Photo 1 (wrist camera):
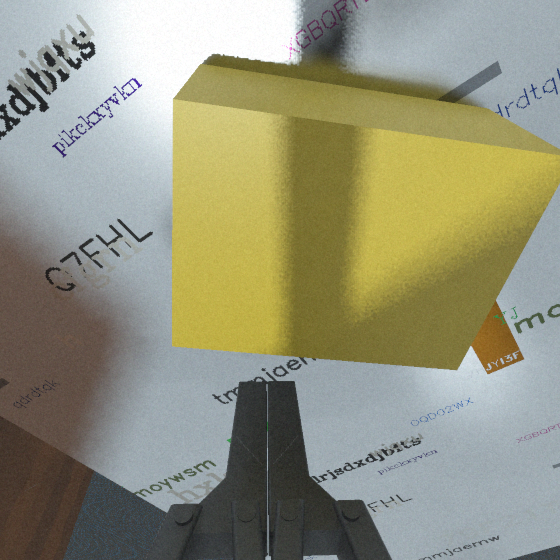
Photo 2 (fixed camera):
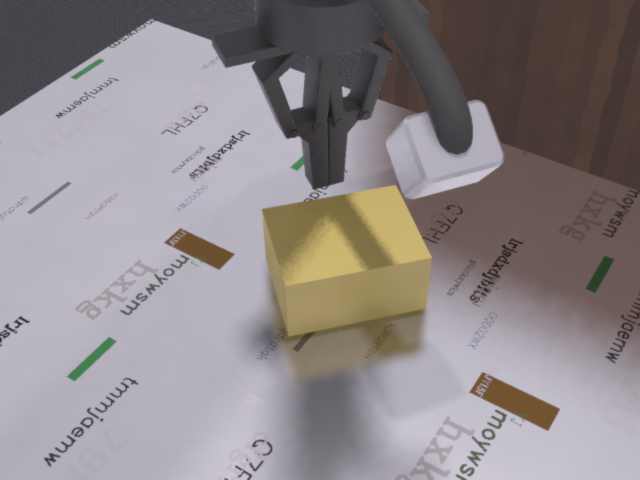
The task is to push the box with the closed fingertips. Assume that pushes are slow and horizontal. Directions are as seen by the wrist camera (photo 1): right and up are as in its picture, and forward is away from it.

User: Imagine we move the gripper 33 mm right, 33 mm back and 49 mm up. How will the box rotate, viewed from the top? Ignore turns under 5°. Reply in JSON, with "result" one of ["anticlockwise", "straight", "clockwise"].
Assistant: {"result": "anticlockwise"}
